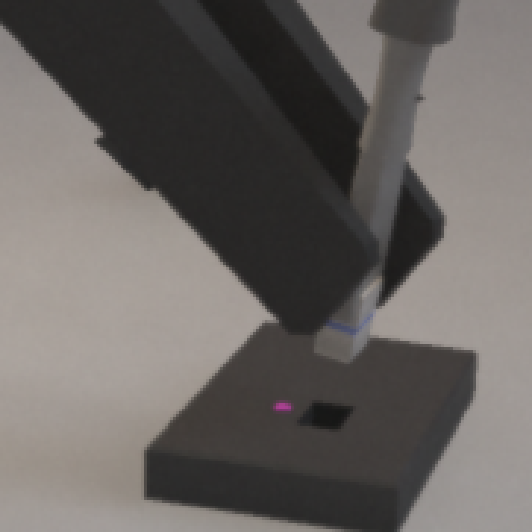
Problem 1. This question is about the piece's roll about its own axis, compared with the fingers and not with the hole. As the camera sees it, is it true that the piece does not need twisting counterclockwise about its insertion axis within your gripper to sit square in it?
Yes
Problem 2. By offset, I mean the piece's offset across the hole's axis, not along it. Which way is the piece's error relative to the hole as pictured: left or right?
Right
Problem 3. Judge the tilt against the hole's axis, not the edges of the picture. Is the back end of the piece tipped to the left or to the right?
right
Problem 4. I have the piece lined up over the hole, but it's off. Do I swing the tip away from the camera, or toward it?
Toward the camera.
